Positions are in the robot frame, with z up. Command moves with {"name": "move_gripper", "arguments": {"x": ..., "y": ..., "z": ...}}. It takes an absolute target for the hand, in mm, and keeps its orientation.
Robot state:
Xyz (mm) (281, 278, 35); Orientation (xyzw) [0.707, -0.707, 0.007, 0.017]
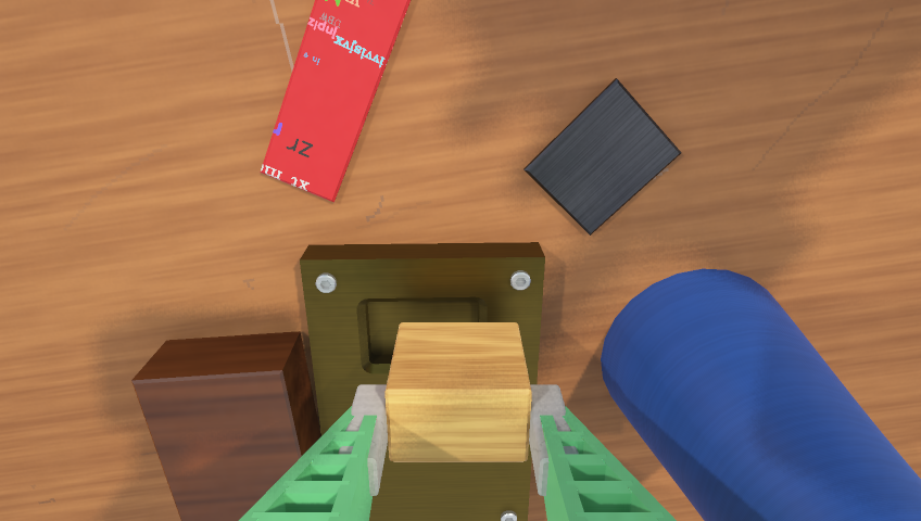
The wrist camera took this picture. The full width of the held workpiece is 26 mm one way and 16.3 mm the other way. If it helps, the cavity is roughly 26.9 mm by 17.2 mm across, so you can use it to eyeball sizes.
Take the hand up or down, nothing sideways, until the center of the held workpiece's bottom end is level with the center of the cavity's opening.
{"name": "move_gripper", "arguments": {"x": 281, "y": 278, "z": 27}}
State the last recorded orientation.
[0.707, -0.707, 0.007, 0.017]
